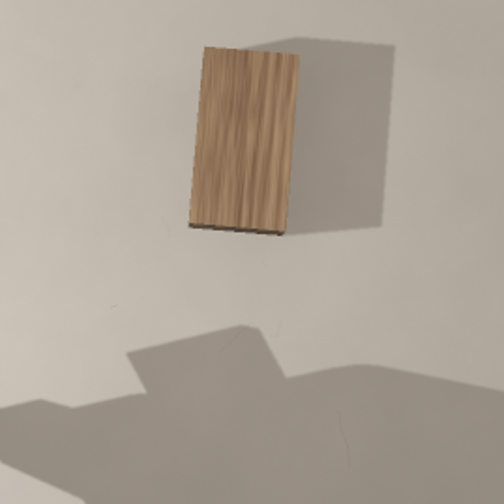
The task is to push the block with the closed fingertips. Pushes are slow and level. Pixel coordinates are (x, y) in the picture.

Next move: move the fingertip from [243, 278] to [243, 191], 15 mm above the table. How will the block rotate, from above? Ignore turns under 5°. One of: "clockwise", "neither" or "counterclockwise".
neither
